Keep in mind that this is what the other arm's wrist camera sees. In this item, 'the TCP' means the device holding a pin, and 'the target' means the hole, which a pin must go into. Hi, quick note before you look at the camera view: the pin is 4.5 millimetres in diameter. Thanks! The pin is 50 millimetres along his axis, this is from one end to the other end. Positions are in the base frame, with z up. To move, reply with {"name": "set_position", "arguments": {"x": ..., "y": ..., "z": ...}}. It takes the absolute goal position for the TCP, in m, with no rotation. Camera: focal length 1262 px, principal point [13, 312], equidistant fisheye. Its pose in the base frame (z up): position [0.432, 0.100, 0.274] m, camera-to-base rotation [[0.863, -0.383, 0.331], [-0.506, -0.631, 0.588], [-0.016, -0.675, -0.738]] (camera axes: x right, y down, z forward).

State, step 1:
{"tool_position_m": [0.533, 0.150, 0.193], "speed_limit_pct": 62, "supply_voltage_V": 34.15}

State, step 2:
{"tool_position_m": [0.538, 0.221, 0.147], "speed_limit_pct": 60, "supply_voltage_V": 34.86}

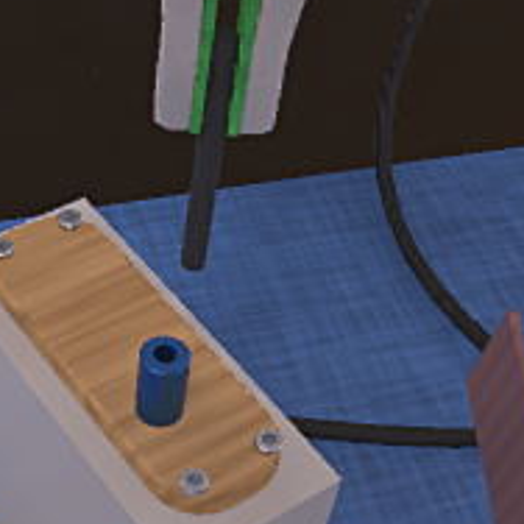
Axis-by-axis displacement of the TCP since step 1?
[0.005, 0.071, -0.046]

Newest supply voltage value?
34.86 V
